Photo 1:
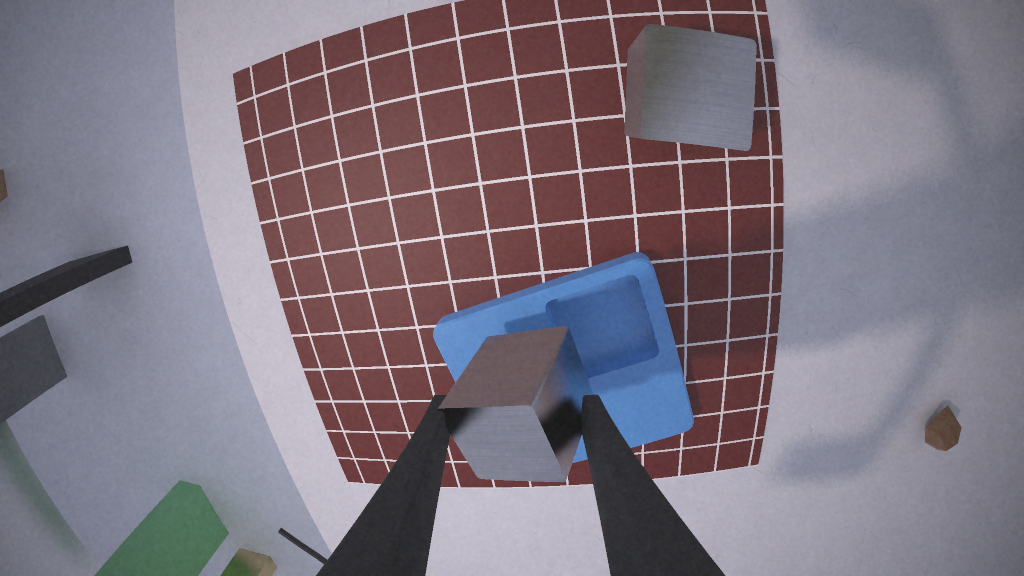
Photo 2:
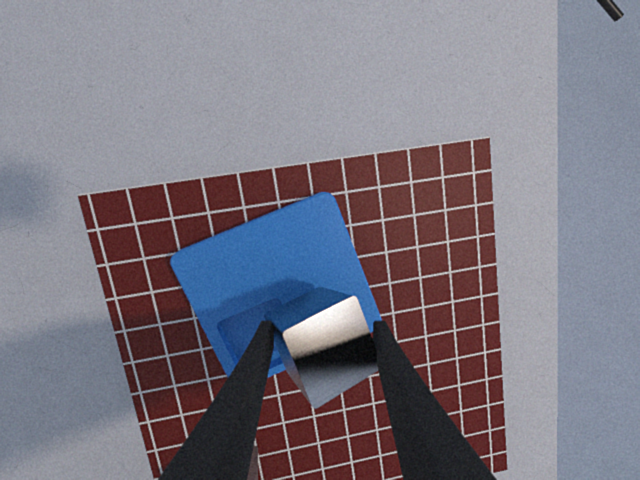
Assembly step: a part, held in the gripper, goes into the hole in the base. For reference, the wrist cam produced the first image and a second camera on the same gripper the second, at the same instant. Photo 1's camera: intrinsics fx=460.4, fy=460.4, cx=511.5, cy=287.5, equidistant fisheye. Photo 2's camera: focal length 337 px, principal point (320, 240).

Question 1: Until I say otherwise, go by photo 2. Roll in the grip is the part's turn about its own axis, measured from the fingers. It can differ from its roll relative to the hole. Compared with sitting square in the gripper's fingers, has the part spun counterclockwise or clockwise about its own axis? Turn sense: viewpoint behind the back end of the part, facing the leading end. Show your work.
Across its leading end, its midline runs from (275, 344) to (333, 314)
Square in the fingers, that would run from (272, 331) to (335, 326)
So it's rolled about 22° counterclockwise
Answer: Counterclockwise
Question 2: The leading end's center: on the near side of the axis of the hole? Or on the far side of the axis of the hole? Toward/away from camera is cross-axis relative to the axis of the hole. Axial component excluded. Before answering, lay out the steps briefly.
Photo 2: leading end at (305, 329), hole at (260, 339)
Photo 1: leading end at (540, 368), hole at (603, 330)
Let g be the gap along the axis, d the offset away from photo 2's camera, and s the offset to the right in photo 2
s ≈ 27.0 mm
In photo 2 it looks -7.3 mm out along the axis: 0.43 g + 0.89 d - 0.13 s = -7.3
In photo 1 it looks 12.1 mm out along the axis: 0.43 g - 0.88 d - 0.18 s = 12.1
Solving: g = 15.5 mm, d = -11.7 mm
Answer: Near side
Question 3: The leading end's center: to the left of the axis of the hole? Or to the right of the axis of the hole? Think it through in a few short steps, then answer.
Leading end at (305, 329), hole at (260, 339)
Gap along the axis ≈ 15.4 mm
Pushed straight in, it lands at (303, 318)
Its miss has a component of 43.5 px right
Scale that way ≈ 1.61 px/mm
Offset = 43.5 / 1.61 = 27.0 mm
Answer: Right
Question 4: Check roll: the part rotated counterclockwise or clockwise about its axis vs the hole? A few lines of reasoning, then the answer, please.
Across its leading end, its midline runs from (275, 344) to (333, 314)
Matched to the hole, that would run from (275, 345) to (333, 313)
So it's rolled about 2° clockwise
Answer: Clockwise
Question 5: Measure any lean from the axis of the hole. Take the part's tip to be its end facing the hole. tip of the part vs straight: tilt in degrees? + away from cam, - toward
+10°
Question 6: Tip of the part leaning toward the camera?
No
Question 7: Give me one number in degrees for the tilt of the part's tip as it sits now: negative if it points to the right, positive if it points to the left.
+13°
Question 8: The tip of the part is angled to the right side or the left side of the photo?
It is angled to the left side.
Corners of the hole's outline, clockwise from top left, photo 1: (542, 303), (636, 272), (661, 355), (573, 382)
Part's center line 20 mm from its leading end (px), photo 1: (524, 400)
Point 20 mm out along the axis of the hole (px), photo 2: (258, 354)
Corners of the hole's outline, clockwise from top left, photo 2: (214, 323), (278, 296), (304, 354), (242, 380)
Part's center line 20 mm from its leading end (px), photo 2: (316, 337)
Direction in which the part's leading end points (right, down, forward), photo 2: [-0.34, 0.03, 0.94]
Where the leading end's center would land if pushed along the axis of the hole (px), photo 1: (542, 351)
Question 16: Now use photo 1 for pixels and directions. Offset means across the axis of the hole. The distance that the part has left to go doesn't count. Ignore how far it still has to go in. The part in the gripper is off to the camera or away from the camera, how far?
Away from the camera, 10.6 mm.
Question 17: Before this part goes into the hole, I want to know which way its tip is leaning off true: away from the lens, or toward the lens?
Toward the lens
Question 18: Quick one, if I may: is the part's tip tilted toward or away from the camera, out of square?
Toward
